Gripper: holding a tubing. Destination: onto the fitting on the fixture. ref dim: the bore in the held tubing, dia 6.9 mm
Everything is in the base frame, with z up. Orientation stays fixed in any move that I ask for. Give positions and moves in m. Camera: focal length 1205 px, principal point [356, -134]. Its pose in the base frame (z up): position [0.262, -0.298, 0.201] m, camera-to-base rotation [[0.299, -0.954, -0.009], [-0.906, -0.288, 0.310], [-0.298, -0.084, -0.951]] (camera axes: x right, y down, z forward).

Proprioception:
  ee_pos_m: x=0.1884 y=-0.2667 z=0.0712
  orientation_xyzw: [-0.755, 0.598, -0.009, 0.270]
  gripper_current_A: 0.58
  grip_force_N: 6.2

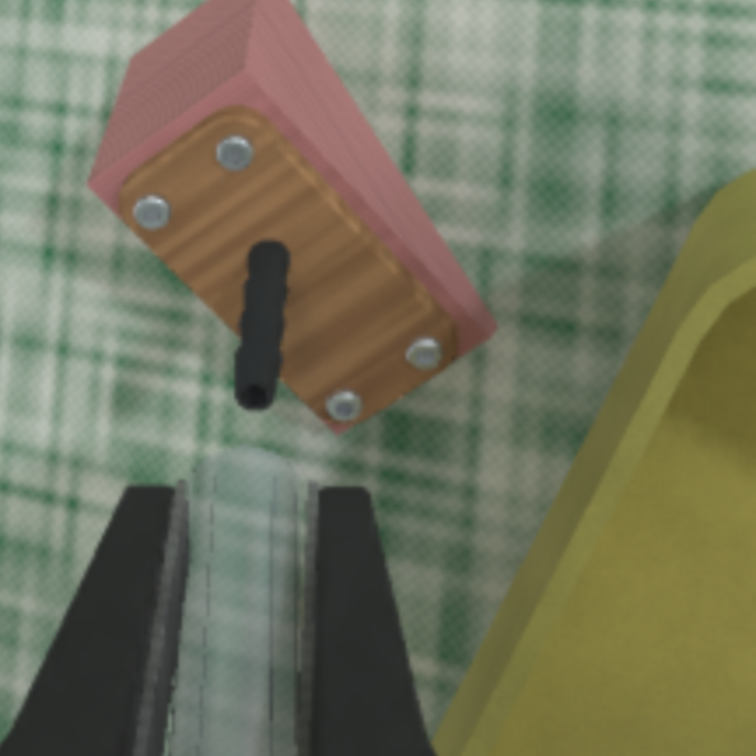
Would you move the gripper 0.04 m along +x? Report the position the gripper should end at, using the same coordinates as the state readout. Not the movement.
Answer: x=0.2284 y=-0.2667 z=0.0712
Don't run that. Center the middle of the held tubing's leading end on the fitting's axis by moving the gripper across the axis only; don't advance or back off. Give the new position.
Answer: x=0.1867 y=-0.2670 z=0.0705
